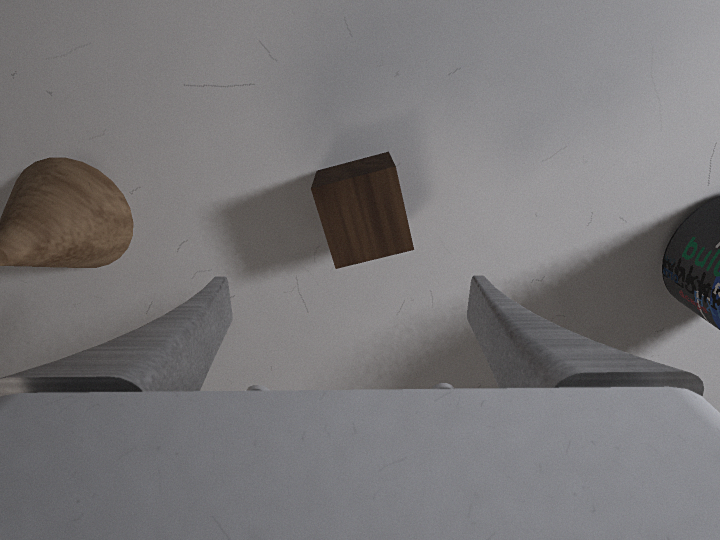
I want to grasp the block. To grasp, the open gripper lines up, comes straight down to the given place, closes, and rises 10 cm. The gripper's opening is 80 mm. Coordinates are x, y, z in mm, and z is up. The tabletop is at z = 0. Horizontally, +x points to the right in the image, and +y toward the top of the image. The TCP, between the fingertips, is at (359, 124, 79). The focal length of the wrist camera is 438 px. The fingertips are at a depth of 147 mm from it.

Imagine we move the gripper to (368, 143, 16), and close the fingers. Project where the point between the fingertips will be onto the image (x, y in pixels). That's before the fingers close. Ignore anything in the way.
(368, 194)

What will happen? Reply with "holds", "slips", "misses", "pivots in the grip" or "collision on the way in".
holds
